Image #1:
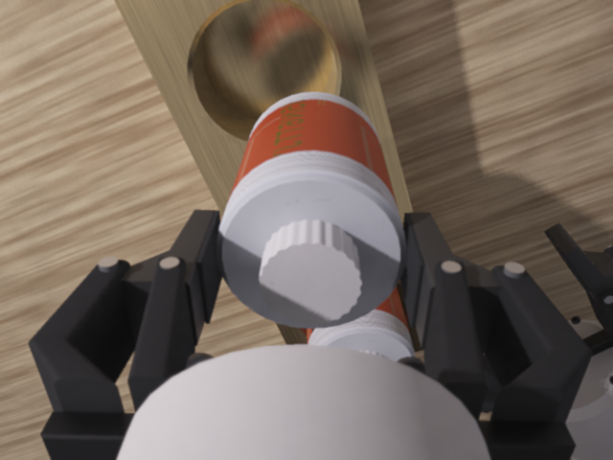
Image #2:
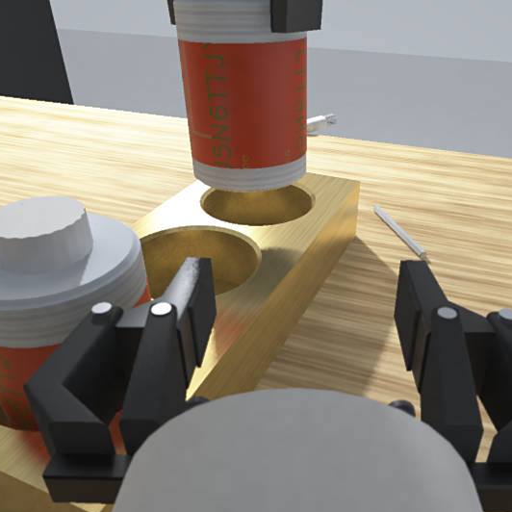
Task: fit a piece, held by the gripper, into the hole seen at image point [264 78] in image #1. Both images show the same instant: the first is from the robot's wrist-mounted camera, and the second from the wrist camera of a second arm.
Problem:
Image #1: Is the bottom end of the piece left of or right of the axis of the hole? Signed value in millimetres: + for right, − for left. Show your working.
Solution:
Leading end at x=313, y=156, hole at x=264, y=78
Gap along the axis ≈ 28.7 mm
Pushed straight in, it lands at x=311, y=130
Its miss has a component of 47.4 px right
Scale that way ≈ 2.21 px/mm
Offset = 47.4 / 2.21 = 21.4 mm
Answer: 21.4
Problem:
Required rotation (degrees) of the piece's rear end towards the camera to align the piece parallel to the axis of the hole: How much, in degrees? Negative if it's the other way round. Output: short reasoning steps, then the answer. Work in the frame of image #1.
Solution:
If it were straight, the piece would be seen about 25° from end-on
It's seen about 23° from end-on
Its rear end leans 25 - 23 = 2° towards the camera, so its leading end points away from the camera
Answer: -2
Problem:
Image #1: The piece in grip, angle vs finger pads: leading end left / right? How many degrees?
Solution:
0°
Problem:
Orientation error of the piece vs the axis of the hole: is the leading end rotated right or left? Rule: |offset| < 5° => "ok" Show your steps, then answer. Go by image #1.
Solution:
Leading end at x=313, y=156
50 mm back along its center line: x=312, y=215
If it were straight, that would be at x=319, y=218
The difference has a component of 7.4 px left
At about 2.98 px/mm, that's 7.4 / 2.98 = 2.5 mm
Its rear end leans asin(2.5 / 50) = 3° that way, so its leading end points right
Answer: ok
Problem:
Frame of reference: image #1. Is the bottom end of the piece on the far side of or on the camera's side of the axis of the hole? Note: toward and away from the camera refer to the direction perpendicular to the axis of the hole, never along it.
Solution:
far side
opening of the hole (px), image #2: x=258, y=198
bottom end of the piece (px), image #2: x=250, y=173
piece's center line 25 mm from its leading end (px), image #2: x=247, y=122
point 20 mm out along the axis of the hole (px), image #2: x=256, y=165
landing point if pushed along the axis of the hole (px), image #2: x=253, y=224
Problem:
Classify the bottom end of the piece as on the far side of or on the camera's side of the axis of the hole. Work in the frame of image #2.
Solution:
camera's side
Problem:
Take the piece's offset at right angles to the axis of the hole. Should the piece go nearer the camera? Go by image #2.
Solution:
No
